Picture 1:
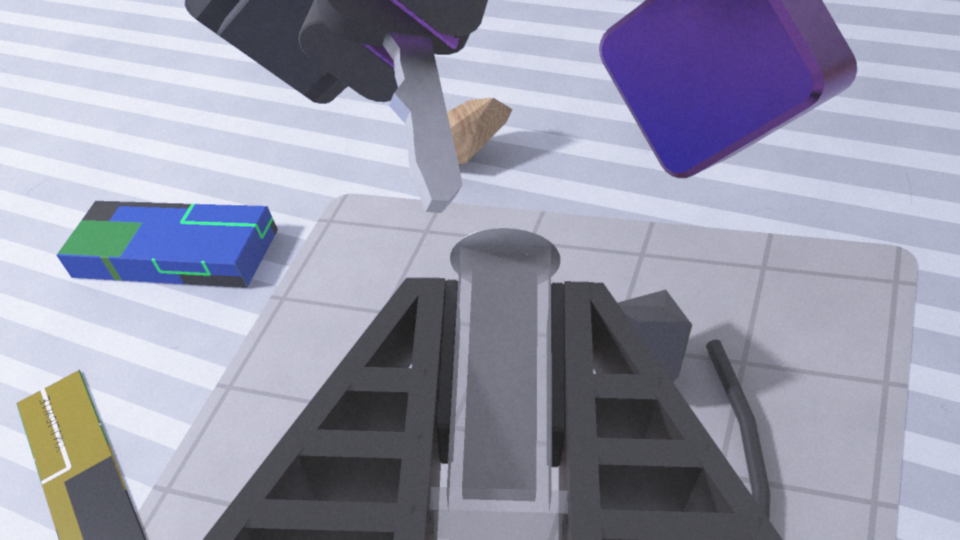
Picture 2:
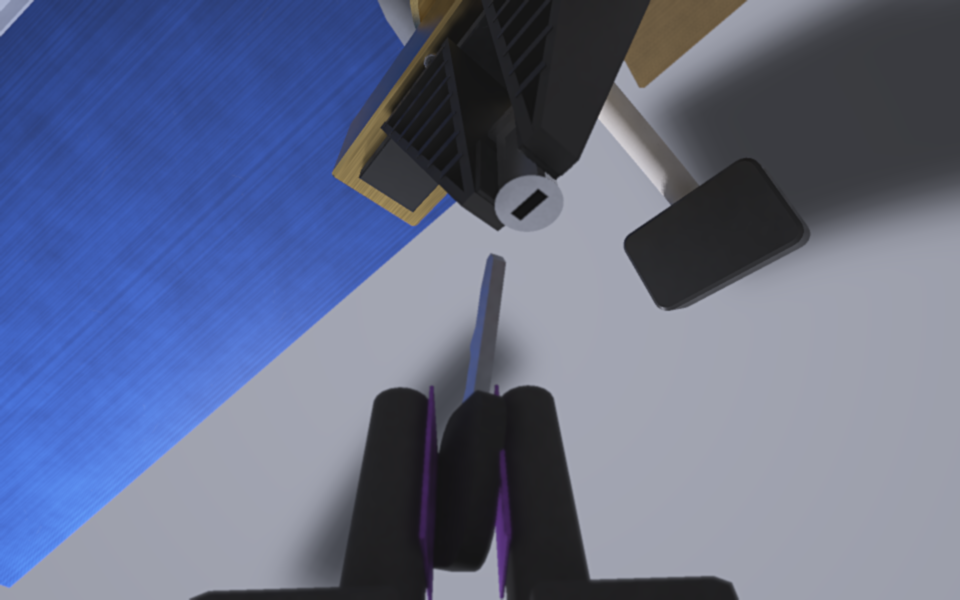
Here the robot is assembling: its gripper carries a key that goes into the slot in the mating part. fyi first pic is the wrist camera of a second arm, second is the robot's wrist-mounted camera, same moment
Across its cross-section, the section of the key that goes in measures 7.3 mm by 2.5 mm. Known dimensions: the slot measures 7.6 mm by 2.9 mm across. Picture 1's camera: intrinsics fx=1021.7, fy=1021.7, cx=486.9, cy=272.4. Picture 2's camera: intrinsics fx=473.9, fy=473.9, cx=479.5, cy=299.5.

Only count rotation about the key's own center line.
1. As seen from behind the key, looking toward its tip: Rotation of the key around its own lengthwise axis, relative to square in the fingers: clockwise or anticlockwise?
clockwise
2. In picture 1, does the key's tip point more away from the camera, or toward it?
toward
